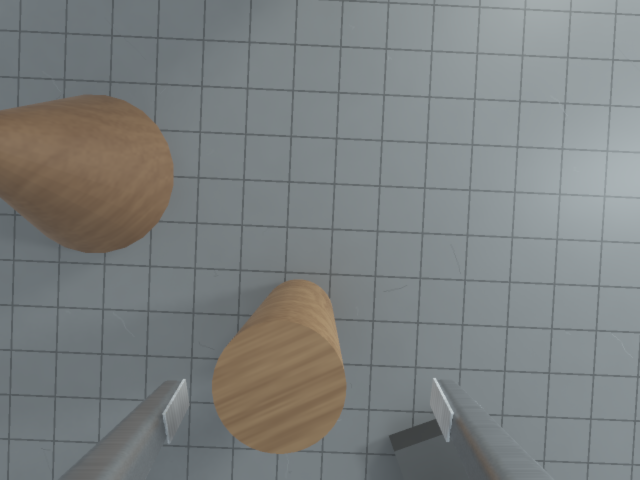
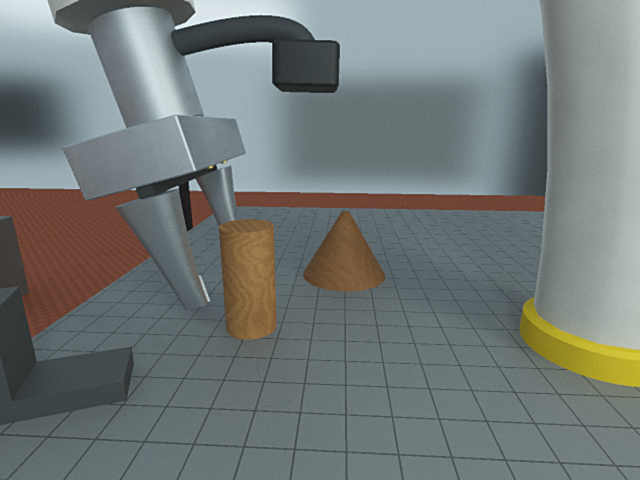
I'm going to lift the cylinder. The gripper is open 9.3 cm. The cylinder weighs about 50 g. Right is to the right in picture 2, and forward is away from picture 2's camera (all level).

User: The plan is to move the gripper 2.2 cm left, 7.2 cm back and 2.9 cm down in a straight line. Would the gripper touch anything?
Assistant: No.
